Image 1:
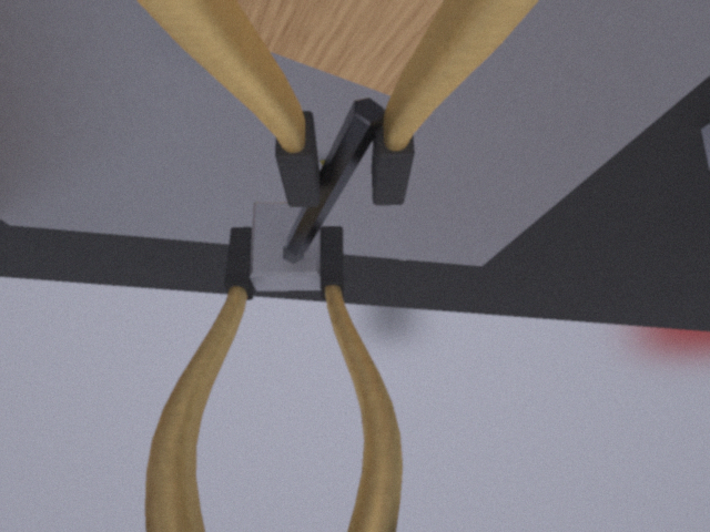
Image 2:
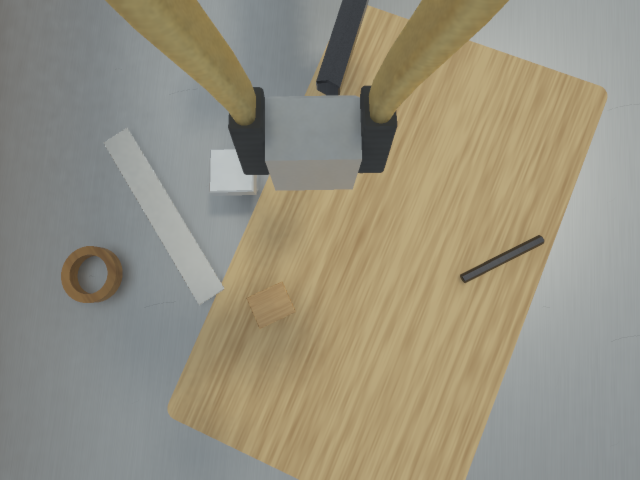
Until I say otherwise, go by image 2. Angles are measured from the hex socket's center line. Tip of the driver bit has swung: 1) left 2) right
1

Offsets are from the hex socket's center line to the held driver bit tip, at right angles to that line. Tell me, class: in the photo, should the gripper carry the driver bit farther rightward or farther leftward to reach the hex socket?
It should carry it farther leftward.

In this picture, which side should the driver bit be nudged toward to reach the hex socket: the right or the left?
It should be nudged toward the left.

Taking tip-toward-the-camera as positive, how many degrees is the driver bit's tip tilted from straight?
4 degrees
